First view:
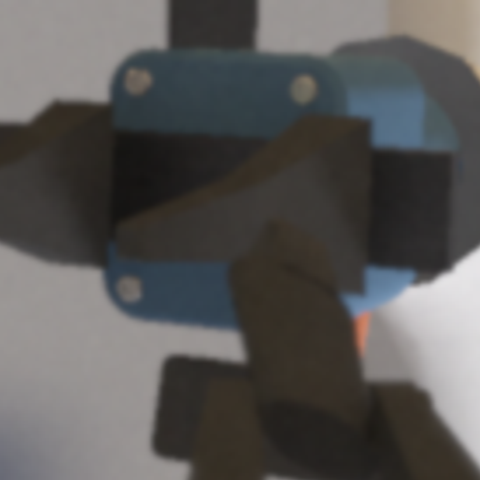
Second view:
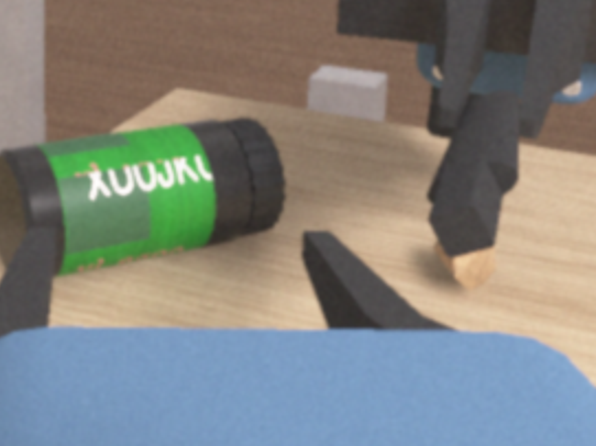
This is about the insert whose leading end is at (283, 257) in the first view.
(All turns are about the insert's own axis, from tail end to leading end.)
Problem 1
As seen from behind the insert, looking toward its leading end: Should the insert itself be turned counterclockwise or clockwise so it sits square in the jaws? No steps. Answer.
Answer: counterclockwise
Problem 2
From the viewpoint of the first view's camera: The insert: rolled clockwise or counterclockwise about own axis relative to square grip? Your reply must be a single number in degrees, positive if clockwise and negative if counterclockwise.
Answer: 30
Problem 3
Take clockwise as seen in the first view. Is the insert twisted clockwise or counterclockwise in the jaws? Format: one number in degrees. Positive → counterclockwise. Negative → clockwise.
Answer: -30
